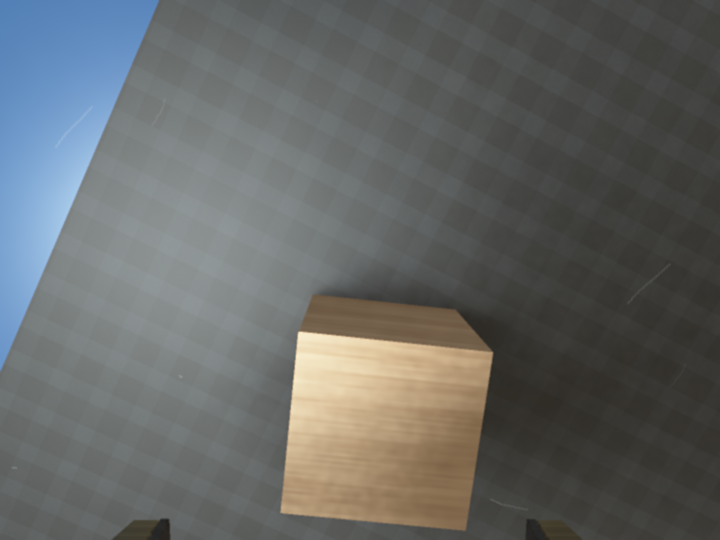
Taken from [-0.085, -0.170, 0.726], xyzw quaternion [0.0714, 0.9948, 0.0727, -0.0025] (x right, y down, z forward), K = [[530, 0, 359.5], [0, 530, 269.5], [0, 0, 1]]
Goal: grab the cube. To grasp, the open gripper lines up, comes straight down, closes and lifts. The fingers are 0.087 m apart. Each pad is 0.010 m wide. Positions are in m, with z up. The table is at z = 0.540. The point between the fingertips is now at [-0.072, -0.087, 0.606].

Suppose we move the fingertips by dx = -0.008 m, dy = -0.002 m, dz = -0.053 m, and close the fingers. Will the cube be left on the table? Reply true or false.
false
